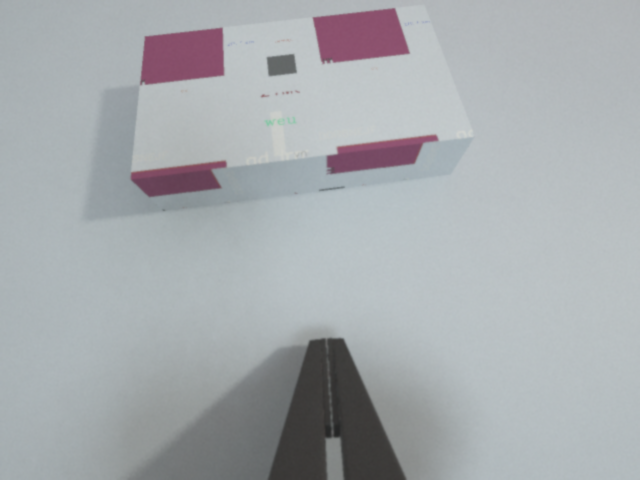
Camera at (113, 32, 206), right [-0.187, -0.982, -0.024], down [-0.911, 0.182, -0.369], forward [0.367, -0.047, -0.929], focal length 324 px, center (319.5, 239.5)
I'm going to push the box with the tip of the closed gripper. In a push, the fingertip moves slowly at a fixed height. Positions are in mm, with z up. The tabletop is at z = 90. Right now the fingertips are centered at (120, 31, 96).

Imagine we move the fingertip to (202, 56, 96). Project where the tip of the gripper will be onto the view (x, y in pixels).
(228, 150)

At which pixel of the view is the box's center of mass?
(297, 105)

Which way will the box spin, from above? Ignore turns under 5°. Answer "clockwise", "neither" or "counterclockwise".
clockwise

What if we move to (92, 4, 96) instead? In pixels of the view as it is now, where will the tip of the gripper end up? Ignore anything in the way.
(433, 422)

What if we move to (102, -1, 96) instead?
(441, 384)
